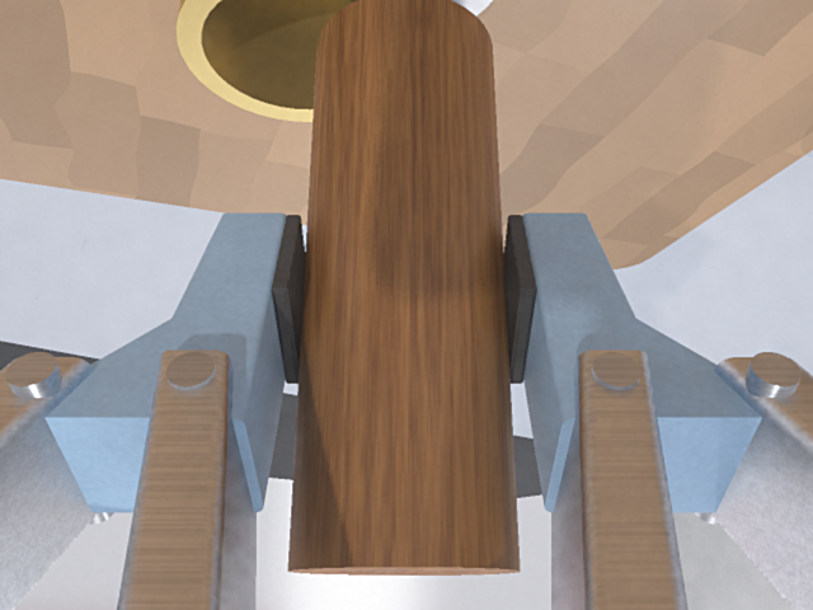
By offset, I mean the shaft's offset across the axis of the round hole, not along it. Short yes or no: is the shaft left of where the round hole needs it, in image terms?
No
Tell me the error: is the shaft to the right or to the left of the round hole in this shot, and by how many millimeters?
To the right, 16.4 millimeters
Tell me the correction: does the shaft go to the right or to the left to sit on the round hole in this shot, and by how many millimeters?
To the left, 16.4 millimeters
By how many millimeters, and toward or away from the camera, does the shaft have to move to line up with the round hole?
1.9 mm away from the camera.
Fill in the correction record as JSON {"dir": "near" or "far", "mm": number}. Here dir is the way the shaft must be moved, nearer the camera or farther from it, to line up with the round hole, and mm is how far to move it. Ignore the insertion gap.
{"dir": "far", "mm": 1.9}
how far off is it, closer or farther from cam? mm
closer, 1.9 mm
